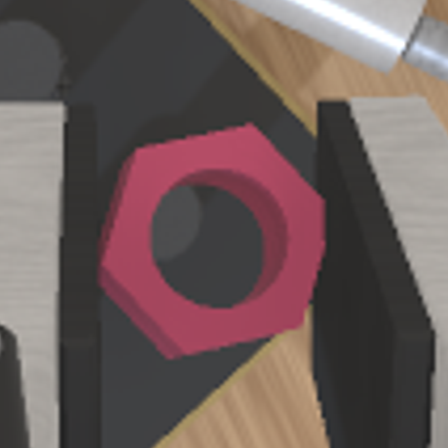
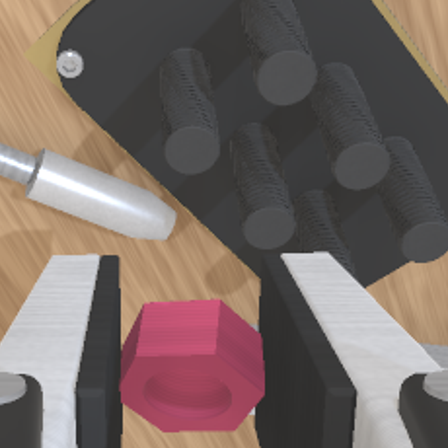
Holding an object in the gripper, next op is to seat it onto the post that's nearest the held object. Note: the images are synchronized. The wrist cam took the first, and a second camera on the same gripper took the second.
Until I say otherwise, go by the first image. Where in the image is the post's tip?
(158, 215)
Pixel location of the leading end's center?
(199, 249)
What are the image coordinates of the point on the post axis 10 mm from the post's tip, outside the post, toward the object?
(160, 217)
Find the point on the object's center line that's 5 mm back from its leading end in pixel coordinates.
(211, 242)
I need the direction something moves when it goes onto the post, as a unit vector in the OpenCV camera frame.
[0.00, 0.00, 1.00]
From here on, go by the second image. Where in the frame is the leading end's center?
(193, 340)
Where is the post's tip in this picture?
(191, 151)
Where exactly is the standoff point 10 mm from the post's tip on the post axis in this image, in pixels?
(194, 183)
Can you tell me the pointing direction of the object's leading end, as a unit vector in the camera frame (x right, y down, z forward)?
[0.15, -0.76, 0.63]
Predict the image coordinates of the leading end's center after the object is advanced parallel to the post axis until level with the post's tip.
(180, 143)
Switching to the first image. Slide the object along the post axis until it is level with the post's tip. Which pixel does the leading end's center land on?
(176, 231)
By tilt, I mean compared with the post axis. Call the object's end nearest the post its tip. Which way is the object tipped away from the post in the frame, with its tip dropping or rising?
dropping
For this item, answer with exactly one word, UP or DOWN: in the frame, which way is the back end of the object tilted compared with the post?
UP
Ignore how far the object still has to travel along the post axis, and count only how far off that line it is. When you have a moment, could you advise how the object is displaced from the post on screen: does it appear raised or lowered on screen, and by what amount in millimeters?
Lowered, 1.7 mm
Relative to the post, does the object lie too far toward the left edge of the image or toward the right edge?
It lies too far toward the right edge.
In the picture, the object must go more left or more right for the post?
More left
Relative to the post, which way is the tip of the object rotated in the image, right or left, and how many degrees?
Left, 7 degrees
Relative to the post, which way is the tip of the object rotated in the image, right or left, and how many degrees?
Left, 7 degrees
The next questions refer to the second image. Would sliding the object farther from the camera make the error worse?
No
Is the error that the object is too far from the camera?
No
